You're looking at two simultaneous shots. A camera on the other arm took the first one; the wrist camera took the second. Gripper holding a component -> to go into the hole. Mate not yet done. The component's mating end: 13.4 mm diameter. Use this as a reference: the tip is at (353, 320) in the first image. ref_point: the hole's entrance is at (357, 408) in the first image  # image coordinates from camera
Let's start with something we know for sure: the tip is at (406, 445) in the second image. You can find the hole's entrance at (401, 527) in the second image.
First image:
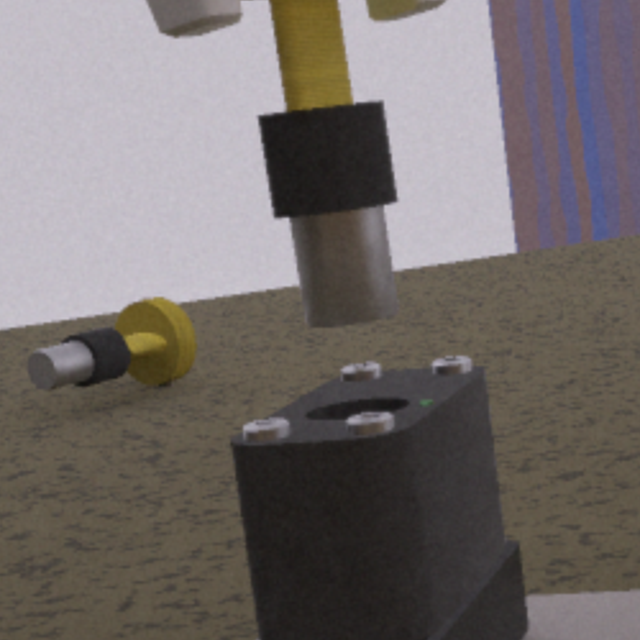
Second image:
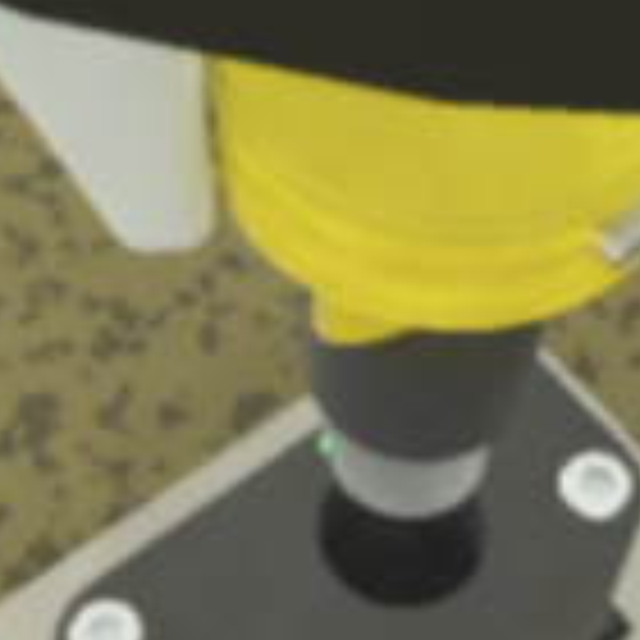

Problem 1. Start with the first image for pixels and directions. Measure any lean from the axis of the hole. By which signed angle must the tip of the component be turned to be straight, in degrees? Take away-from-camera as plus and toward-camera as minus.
+2°
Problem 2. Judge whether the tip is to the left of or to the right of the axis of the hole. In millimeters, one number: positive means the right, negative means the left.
1
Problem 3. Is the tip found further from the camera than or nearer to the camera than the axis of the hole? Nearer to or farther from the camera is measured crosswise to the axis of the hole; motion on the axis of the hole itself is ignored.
Nearer
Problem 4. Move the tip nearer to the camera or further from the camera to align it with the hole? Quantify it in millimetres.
Further, 1 mm
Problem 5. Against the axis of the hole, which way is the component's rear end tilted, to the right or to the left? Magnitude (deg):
Left, 1°
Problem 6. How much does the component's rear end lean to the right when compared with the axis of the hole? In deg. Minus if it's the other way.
-1
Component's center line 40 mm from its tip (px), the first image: (310, 38)
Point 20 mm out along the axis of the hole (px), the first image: (339, 272)
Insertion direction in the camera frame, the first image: [0.09, 0.98, 0.20]
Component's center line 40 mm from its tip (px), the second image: (439, 180)
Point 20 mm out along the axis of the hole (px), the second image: (413, 424)
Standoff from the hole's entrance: 13 mm
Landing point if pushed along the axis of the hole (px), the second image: (399, 511)
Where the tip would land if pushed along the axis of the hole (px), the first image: (364, 409)
